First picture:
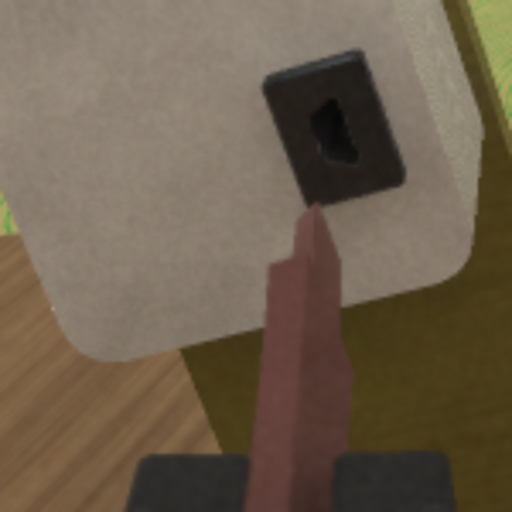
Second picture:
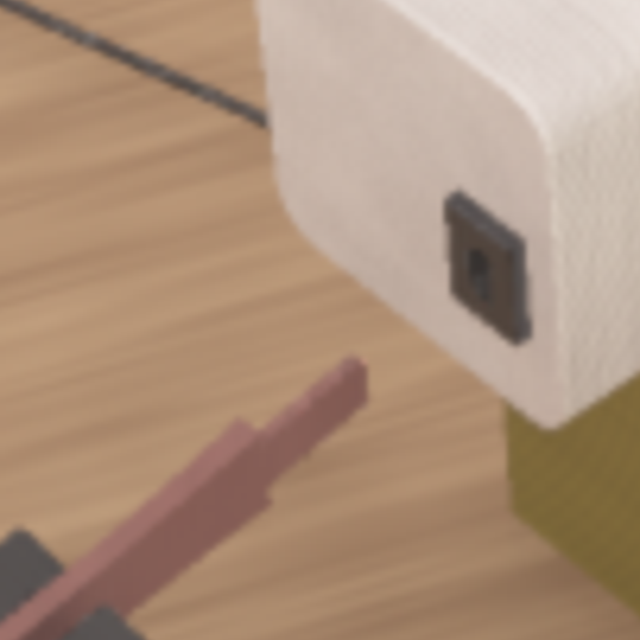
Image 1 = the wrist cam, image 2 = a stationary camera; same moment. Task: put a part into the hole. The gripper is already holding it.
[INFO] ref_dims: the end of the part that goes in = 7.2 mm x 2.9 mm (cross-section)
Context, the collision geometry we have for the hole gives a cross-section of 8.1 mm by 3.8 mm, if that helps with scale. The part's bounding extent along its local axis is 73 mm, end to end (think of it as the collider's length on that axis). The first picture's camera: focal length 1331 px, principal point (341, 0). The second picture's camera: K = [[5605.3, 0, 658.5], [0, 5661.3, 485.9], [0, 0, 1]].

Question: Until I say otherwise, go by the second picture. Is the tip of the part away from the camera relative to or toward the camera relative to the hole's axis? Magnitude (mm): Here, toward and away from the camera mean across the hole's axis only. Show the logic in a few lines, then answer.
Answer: The second picture: tip at (358, 375), hole at (479, 274)
The first picture: tip at (316, 236), hole at (332, 135)
Let g be the gap along the axis, d the offset away from the second picture's camera, and s the offset downward in the second picture
s ≈ 2.2 mm
In the second picture it looks 17.9 mm out along the axis: 0.9 g + 0.44 d = 17.9
In the first picture it looks 10.1 mm out along the axis: 0.4 g + 0.92 d = 10.1
Solving: g = 18.4 mm, d = 3.0 mm
So: Away, 3.0 mm

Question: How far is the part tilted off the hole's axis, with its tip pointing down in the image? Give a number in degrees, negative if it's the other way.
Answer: -6

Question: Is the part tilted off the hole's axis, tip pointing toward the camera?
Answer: No
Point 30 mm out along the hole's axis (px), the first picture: (286, 257)
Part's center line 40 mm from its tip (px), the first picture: (300, 468)
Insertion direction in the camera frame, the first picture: [0.13, -0.28, 0.95]
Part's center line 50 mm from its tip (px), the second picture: (53, 630)
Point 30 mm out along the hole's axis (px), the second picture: (279, 404)
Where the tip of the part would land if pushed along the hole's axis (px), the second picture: (479, 296)
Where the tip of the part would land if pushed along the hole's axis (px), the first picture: (341, 164)
